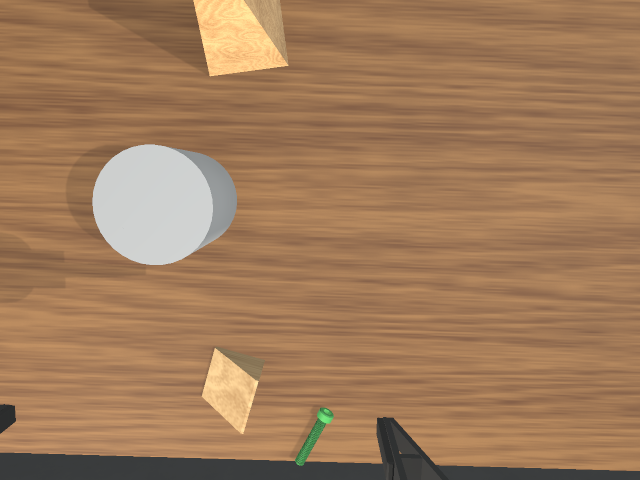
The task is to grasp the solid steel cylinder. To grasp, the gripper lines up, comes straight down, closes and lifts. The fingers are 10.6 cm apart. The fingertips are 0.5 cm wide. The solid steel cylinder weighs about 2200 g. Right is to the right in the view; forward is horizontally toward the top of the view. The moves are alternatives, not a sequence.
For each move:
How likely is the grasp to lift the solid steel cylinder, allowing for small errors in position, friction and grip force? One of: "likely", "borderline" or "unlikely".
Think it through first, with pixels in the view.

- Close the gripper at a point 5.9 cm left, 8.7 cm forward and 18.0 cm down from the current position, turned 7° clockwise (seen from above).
Open fingertips: (98, 140) and (256, 165)
Their height above the table: 2.9 cm
Way in: clear.
The fingers overlap it by 4.5 cm from their tips.
They meet a corner or a slope.
That's too steep for friction to hold.
Answer: unlikely

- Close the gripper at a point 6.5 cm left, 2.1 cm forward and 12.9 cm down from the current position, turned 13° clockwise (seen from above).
Open fingertips: (52, 240) and (233, 288)
Their height above the table: 8.0 cm
Way in: clear.
Between the pads: nothing. They close 0.6 cm short of it.
Answer: unlikely
